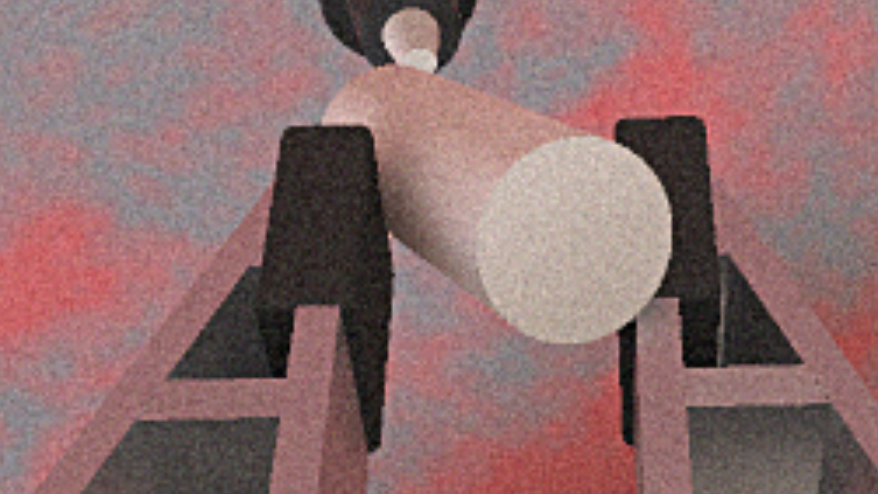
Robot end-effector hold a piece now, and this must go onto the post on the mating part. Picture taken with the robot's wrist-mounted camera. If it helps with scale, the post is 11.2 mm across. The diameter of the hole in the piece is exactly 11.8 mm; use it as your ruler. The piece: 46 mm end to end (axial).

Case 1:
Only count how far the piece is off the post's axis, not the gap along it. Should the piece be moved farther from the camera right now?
No

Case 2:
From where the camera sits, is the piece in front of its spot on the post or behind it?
behind

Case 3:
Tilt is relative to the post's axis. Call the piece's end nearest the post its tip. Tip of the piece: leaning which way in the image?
Left

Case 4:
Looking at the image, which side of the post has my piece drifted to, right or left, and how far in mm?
Left, 4.0 mm

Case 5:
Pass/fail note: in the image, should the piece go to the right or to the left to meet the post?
To the right

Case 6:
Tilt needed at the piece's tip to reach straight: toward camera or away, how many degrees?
Toward, 17.3°

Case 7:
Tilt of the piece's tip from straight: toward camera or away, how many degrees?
Away, 17.3°

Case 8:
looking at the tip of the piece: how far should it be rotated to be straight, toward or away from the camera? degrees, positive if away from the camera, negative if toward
-17.3°
